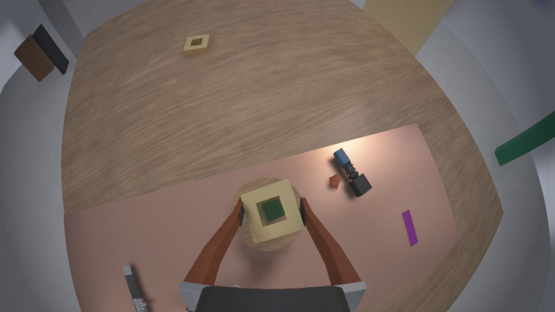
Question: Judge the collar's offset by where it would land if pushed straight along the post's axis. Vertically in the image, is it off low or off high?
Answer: Low
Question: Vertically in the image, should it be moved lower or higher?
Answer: Higher
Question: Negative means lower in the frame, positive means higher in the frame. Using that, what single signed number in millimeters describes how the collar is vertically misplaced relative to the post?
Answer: -4 mm
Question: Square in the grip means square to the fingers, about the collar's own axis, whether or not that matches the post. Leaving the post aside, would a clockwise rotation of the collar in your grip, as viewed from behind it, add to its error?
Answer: No
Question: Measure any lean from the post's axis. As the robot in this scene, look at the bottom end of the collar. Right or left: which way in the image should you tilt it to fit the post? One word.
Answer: left
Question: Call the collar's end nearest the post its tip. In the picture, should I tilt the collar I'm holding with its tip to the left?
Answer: Yes
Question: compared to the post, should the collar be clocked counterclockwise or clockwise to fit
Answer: counterclockwise
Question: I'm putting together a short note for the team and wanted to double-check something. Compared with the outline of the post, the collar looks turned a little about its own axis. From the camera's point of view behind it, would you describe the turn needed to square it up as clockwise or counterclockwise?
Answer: Counterclockwise
